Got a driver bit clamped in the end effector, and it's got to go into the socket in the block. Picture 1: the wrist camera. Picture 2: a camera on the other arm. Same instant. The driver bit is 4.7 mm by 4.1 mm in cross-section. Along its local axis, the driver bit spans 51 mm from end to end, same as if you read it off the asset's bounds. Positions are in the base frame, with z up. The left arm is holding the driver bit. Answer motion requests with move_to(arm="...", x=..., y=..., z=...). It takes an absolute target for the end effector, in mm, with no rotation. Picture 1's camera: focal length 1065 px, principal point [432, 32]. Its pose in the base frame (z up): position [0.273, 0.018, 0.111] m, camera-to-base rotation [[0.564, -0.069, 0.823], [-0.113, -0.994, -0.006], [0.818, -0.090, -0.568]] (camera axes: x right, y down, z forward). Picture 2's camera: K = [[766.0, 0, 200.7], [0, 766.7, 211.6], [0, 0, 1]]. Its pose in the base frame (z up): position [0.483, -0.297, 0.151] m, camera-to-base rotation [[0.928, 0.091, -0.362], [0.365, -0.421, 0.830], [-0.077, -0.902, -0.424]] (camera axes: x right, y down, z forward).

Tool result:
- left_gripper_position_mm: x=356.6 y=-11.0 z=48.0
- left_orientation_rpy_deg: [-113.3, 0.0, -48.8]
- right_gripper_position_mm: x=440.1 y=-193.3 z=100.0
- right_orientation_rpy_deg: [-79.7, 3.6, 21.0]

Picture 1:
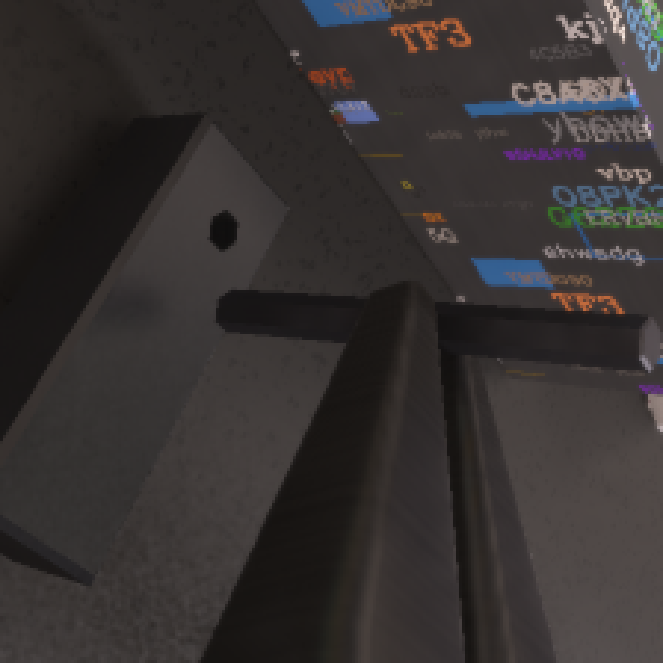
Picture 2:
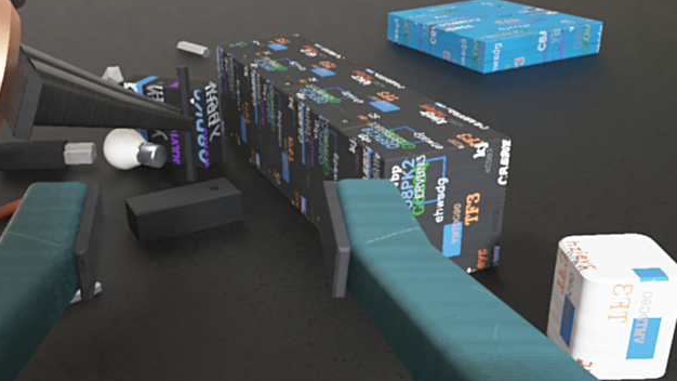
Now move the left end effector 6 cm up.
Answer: move_to(arm="left", x=356.6, y=-11.0, z=108.0)
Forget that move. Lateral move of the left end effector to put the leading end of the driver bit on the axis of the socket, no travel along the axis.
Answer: move_to(arm="left", x=363.5, y=-3.6, z=48.0)
